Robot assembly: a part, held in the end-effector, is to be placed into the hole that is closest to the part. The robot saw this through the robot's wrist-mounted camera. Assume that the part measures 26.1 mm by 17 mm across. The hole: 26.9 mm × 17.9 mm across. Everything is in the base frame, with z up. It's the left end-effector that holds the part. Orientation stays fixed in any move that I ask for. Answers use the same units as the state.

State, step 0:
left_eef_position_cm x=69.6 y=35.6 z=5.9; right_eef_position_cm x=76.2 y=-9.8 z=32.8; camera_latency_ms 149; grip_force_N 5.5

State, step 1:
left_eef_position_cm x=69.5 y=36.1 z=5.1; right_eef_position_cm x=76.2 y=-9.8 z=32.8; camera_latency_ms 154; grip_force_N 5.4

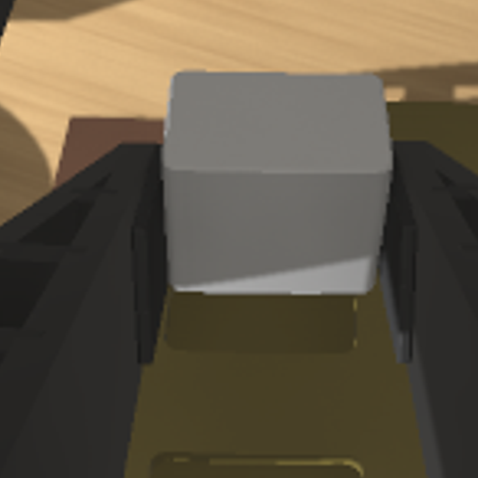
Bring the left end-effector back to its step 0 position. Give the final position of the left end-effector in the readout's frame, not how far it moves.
x=69.6 y=35.6 z=5.9
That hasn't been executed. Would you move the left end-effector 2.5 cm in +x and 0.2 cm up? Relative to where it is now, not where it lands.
x=2.5 y=0.0 z=0.2
